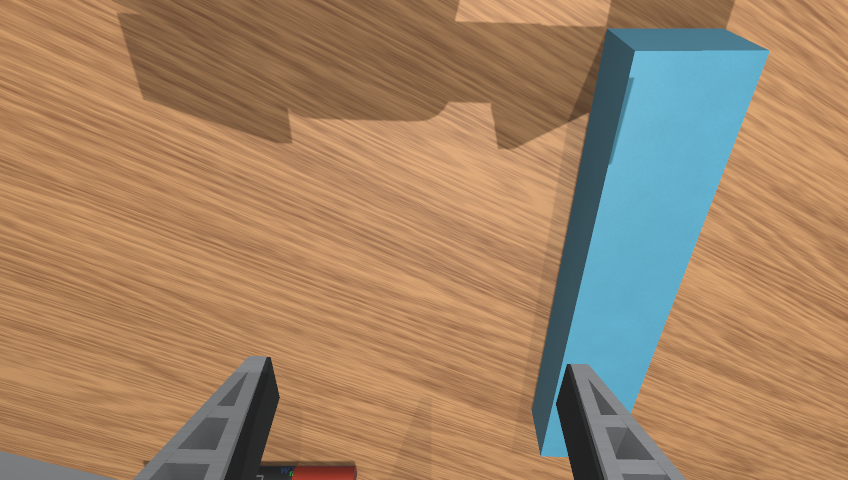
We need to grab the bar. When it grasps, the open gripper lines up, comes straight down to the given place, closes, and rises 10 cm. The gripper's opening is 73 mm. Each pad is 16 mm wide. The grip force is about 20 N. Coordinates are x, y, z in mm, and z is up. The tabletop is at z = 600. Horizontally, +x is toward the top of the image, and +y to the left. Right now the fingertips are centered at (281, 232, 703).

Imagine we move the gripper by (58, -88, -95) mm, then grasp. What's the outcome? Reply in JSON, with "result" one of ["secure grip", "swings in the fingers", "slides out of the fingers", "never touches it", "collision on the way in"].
{"result": "secure grip"}

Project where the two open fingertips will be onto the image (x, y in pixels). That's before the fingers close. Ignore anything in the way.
(574, 44) and (787, 50)

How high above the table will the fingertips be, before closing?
8 mm
